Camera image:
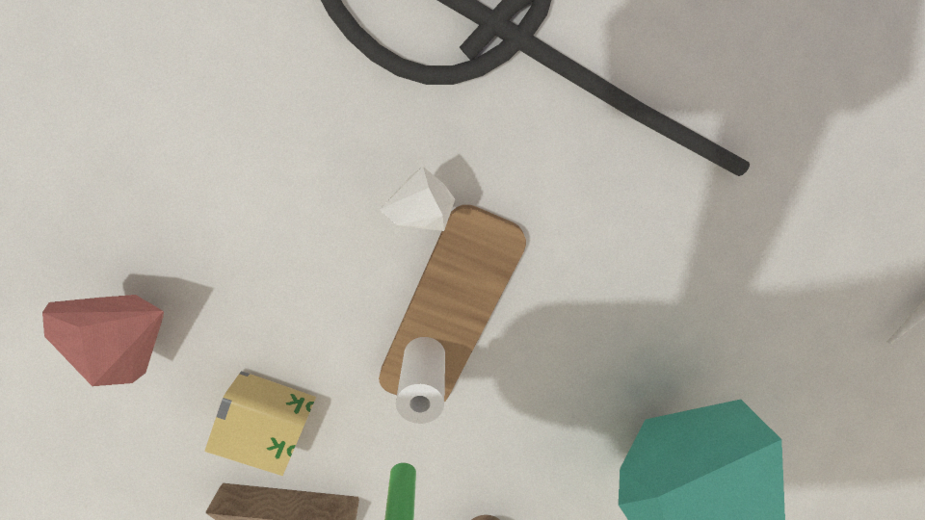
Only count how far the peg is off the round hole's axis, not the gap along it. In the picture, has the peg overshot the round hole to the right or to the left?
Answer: It has overshot to the left.

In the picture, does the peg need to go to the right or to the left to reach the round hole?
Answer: It needs to go to the right.

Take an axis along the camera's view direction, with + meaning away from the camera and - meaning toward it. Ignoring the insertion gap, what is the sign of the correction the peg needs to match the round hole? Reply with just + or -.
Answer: +

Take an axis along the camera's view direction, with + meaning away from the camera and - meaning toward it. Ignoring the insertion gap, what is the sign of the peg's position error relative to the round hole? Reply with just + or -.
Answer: -

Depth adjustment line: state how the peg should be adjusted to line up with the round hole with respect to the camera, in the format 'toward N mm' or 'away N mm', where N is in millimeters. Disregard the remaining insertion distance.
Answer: away 8.4 mm
